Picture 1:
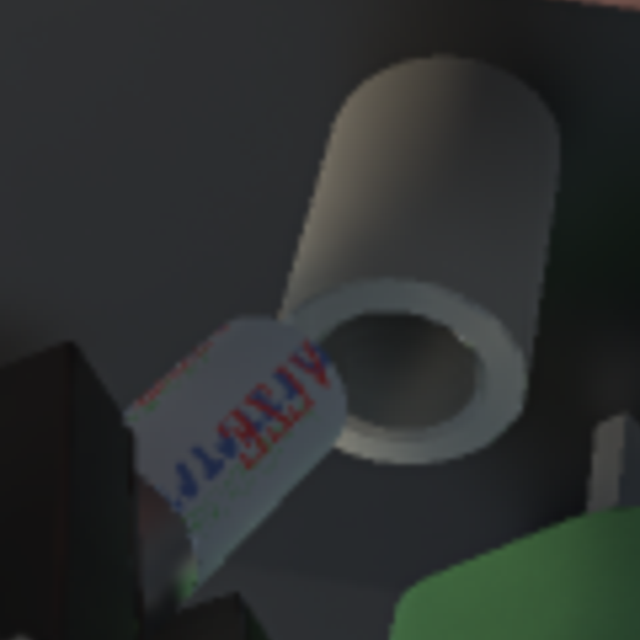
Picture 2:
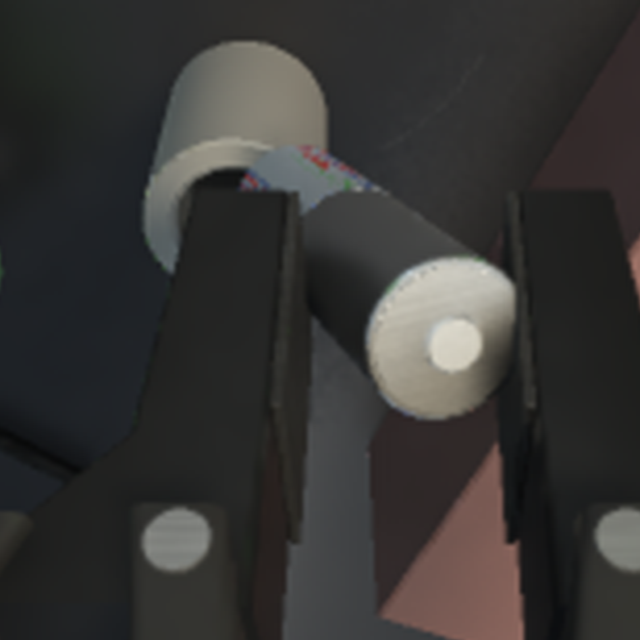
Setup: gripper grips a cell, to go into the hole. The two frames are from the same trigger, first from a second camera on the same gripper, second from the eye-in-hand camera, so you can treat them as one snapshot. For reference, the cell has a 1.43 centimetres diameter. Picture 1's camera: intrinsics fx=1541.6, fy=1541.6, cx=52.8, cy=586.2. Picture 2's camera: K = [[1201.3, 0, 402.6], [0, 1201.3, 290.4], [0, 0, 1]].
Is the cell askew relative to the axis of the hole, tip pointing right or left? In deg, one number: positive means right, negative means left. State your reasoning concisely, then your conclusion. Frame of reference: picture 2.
Tip at (294, 203)
50 mm back along its center line: (449, 340)
If it were straight, that would be at (283, 488)
The difference has a component of 148.0 px right
At about 11.92 px/mm, that's 148.0 / 11.92 = 12.4 mm
Its back end leans asin(12.4 / 50) = 14° that way, so its tip points left
Final answer: -14
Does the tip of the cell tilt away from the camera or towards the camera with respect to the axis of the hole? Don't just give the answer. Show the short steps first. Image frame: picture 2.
Tip at (294, 203)
50 mm back along its center line: (449, 340)
If it were straight, that would be at (283, 488)
The difference has a component of 132.2 px towards the camera
At about 9.44 px/mm, that's 132.2 / 9.44 = 14.0 mm
Its back end leans asin(14.0 / 50) = 16° that way, so its tip points away from the camera
Final answer: Away
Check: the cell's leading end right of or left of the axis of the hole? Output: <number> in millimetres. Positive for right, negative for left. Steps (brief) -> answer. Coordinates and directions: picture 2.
Tip at (294, 203), hole at (234, 223)
Gap along the axis ≈ 7.8 mm
Pushed straight in, it lands at (296, 173)
Its miss has a component of 56.8 px right
Scale that way ≈ 7.96 px/mm
Offset = 56.8 / 7.96 = 7.1 mm
Final answer: 7.1
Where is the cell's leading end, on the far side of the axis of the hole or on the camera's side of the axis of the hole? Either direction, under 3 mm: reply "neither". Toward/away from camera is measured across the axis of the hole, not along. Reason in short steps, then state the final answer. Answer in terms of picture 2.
Picture 2: tip at (294, 203), hole at (234, 223)
Picture 1: tip at (276, 387), hole at (394, 379)
Let g be the gap along the axis, d the offset away from picture 2's camera, and s the offset to the right in picture 2
s ≈ 7.1 mm
In picture 2 it looks -3.3 mm out along the axis: 0.5 g + 0.87 d - 0.04 s = -3.3
In picture 1 it looks 2.5 mm out along the axis: 0.71 g - 0.22 d - 0.67 s = 2.5
Solving: g = 7.8 mm, d = -7.9 mm
Final answer: Camera's side
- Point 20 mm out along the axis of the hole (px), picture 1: (358, 546)
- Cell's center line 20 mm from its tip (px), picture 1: (149, 509)
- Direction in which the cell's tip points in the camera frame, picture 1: [0.59, -0.56, 0.58]
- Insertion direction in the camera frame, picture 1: [0.28, -0.78, 0.56]
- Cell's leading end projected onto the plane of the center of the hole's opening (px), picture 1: (292, 326)
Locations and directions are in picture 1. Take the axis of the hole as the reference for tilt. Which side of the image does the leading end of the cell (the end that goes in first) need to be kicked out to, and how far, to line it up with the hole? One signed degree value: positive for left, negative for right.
21°
